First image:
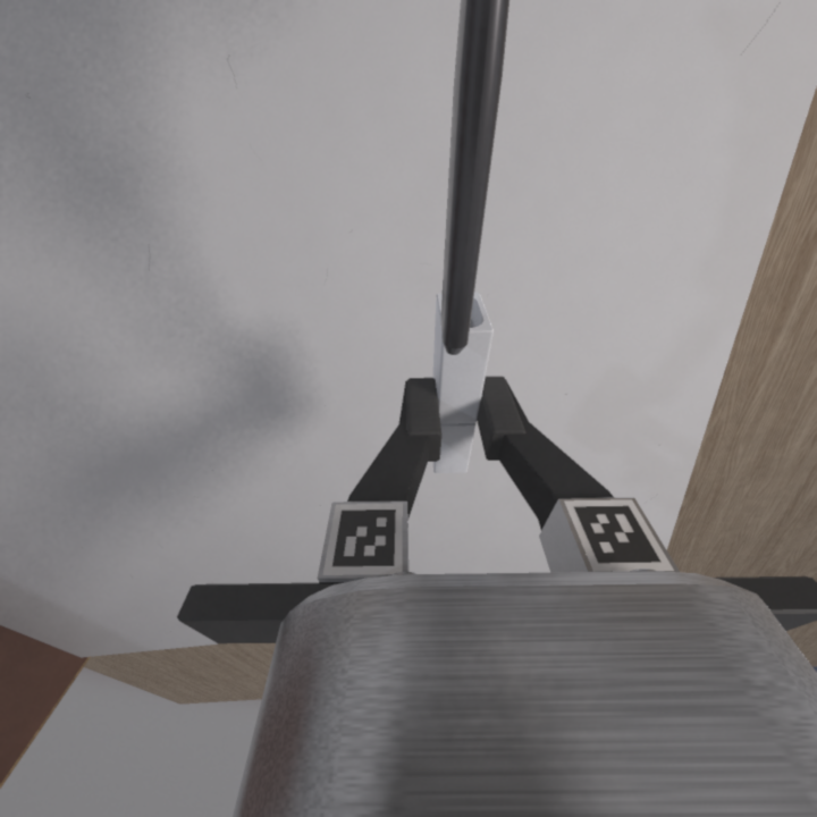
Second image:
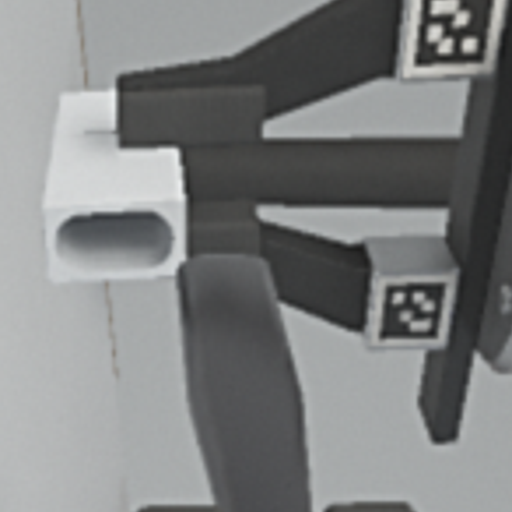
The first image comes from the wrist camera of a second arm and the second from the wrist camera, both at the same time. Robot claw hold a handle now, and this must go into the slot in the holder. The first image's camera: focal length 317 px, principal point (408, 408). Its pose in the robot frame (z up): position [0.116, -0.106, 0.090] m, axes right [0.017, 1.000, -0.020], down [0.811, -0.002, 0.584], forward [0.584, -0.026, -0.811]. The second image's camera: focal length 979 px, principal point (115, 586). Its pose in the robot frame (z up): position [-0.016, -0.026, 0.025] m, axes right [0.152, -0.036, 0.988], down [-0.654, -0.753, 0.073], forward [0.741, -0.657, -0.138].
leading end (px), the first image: (452, 344)
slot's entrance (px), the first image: (462, 310)
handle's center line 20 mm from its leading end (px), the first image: (459, 262)
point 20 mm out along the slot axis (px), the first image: (470, 235)
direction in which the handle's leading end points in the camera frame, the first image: [0.02, 0.72, 0.70]
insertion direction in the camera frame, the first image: [0.02, 0.72, 0.70]
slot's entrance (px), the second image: (114, 242)
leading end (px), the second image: (220, 264)
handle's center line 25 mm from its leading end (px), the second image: (232, 331)
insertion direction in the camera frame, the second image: [0.01, -0.66, 0.75]
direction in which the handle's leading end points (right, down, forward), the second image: [0.01, -0.66, 0.75]
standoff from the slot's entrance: 0 mm
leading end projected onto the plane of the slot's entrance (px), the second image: (220, 264)
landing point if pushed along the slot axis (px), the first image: (452, 344)

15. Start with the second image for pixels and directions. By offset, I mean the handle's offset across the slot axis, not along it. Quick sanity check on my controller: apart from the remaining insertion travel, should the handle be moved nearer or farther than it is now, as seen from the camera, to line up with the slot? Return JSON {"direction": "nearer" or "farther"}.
{"direction": "nearer"}

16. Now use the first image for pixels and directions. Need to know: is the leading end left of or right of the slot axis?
left

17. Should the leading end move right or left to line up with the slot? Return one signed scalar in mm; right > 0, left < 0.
2
